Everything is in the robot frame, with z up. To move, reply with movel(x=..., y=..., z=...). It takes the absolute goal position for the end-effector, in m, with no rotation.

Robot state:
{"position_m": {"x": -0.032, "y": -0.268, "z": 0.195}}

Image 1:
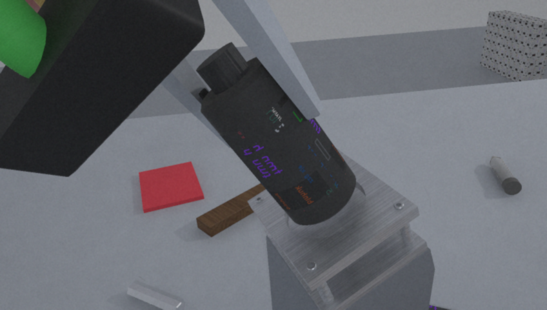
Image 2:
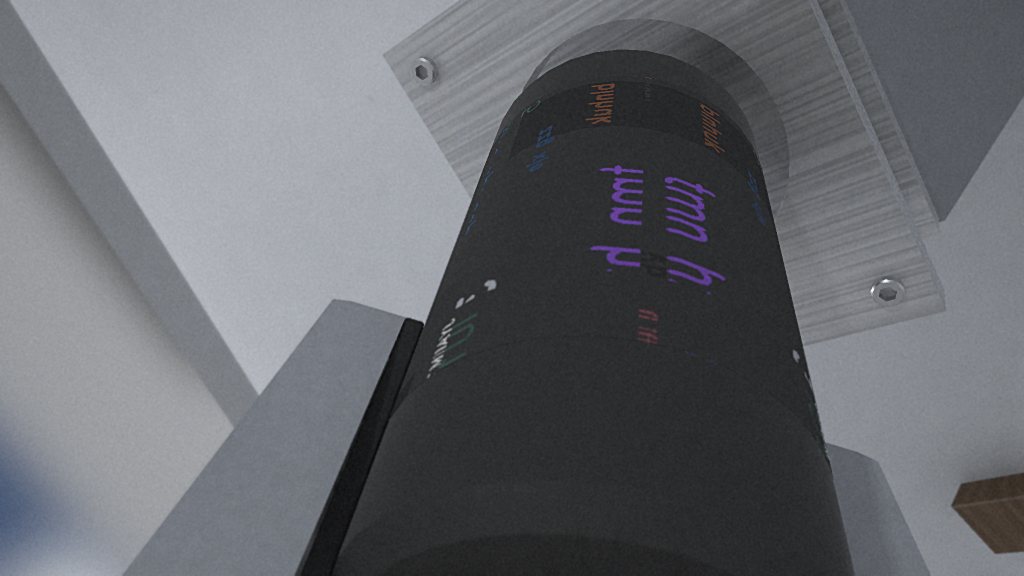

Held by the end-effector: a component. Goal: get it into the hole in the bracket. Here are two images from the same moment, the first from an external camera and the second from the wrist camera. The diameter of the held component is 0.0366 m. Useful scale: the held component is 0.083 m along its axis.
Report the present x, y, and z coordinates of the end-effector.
{"x": -0.032, "y": -0.268, "z": 0.195}
